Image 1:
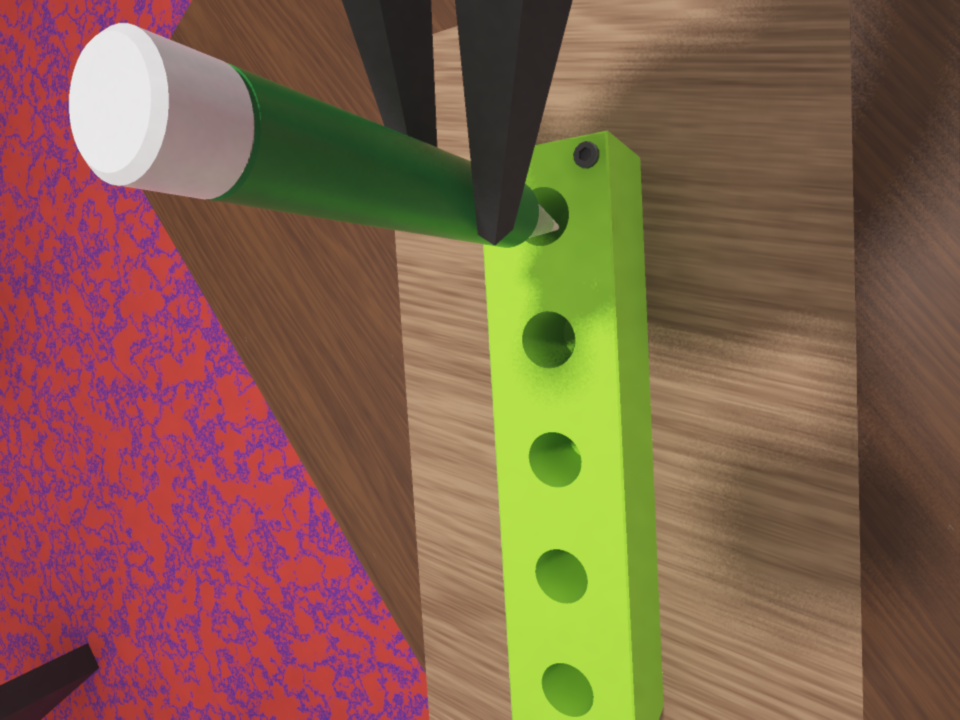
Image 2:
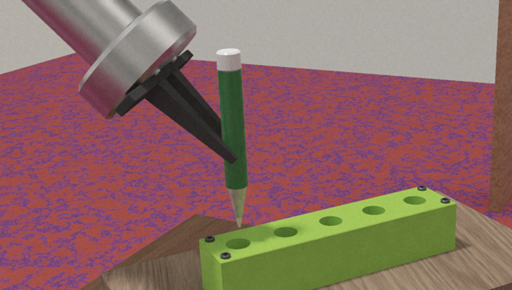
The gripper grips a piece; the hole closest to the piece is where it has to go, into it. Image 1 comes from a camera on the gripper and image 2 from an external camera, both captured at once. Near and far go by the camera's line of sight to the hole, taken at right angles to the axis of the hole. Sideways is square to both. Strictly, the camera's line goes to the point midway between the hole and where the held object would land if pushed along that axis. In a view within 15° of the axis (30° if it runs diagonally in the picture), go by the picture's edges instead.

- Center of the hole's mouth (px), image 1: (541,216)
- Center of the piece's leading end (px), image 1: (556,227)
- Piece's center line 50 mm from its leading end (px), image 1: (458,200)
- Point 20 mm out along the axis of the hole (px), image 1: (510,207)
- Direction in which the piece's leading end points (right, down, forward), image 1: [0.47, -0.09, 0.88]
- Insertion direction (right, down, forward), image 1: [0.47, -0.09, 0.88]
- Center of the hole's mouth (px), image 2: (238,243)
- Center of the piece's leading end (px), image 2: (239,226)
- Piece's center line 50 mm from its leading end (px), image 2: (234,153)
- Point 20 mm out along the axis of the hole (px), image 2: (236,214)
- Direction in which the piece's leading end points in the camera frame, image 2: [0.05, 0.95, 0.32]
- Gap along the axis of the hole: 8 mm
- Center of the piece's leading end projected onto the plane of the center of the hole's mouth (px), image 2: (240,237)
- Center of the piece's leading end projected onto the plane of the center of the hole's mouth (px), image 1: (566,230)
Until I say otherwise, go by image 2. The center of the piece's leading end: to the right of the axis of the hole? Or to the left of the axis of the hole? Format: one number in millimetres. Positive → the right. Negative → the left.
2
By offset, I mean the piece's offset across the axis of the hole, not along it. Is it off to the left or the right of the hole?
right
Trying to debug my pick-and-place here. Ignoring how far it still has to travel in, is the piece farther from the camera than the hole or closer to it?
Farther
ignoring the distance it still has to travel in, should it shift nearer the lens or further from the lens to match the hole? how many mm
nearer the lens, 8 mm
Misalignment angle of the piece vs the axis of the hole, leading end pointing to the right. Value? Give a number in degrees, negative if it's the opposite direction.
0.0
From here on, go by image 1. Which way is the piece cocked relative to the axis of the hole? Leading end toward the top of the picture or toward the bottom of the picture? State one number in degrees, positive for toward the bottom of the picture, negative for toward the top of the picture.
0.0
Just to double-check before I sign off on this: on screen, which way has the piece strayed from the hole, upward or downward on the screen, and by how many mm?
Downward, 2 mm
